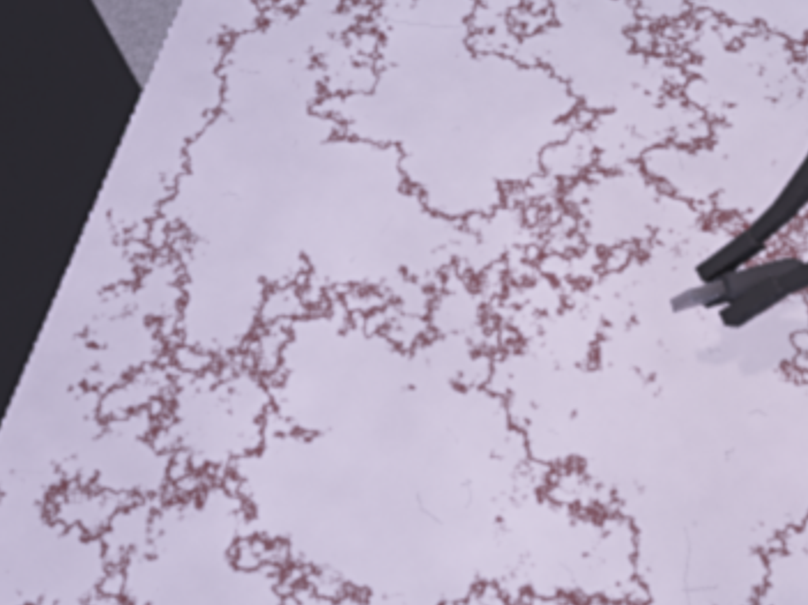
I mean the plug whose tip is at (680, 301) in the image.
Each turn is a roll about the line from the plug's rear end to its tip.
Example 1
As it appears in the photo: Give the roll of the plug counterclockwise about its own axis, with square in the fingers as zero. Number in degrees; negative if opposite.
-17

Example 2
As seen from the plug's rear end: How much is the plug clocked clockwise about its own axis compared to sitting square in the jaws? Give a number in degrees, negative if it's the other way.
-17

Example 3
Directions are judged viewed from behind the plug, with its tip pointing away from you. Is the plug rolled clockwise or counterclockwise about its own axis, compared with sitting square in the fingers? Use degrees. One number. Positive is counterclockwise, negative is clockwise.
17
